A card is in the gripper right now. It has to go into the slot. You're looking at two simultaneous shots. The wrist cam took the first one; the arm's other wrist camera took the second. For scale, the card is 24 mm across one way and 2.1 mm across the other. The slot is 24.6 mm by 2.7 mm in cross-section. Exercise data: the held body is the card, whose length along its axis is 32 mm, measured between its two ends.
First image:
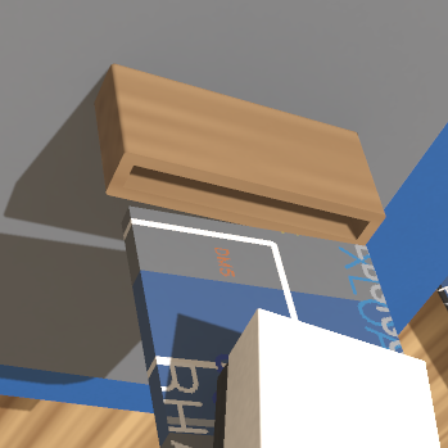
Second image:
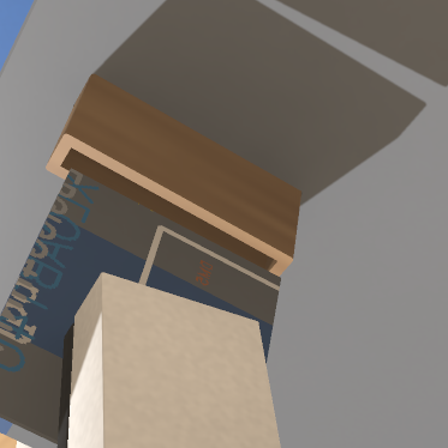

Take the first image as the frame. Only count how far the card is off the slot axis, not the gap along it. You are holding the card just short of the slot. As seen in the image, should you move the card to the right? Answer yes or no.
Yes

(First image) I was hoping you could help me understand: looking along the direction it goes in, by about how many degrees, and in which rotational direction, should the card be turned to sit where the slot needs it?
2° clockwise

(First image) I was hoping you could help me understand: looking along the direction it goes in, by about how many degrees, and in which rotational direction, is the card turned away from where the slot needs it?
2° counterclockwise
